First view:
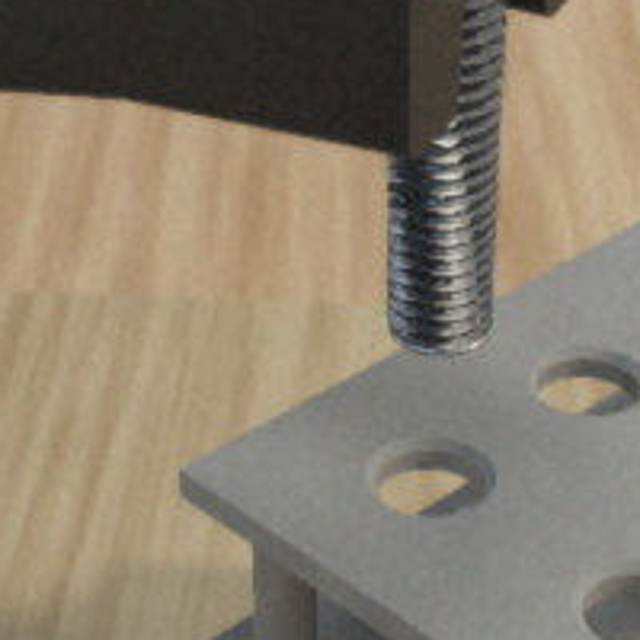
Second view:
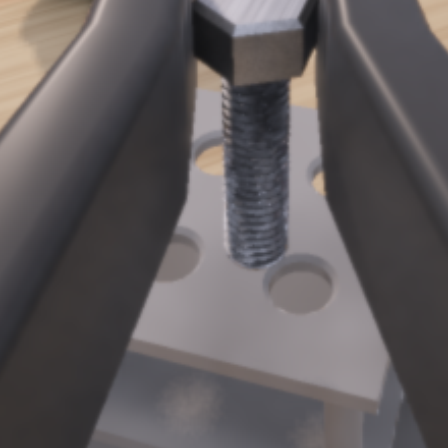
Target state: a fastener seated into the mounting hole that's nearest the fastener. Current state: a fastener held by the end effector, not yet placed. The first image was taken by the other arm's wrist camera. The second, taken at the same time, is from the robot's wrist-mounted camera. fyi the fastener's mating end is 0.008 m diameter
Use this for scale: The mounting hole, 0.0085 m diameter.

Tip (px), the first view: (439, 328)
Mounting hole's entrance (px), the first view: (430, 475)
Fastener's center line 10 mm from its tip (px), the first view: (442, 209)
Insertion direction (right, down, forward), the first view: [-0.03, 0.74, 0.68]
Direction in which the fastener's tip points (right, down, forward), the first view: [-0.01, 0.70, 0.71]
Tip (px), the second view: (256, 247)
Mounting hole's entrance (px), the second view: (300, 283)
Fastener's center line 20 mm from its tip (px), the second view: (256, 122)
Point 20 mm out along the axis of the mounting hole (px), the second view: (296, 168)
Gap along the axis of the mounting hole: 9.3 mm
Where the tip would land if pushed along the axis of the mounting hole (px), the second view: (259, 298)
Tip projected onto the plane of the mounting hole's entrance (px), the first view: (434, 431)
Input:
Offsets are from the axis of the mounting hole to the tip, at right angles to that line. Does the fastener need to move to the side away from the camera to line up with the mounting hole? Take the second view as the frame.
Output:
Yes
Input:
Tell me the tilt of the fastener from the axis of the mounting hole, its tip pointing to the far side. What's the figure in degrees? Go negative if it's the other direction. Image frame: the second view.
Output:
0
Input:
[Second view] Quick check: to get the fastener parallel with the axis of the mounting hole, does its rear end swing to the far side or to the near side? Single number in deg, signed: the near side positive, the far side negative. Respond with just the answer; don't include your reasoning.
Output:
0
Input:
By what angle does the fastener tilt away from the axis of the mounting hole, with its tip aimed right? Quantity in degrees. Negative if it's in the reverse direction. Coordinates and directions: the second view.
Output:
-3
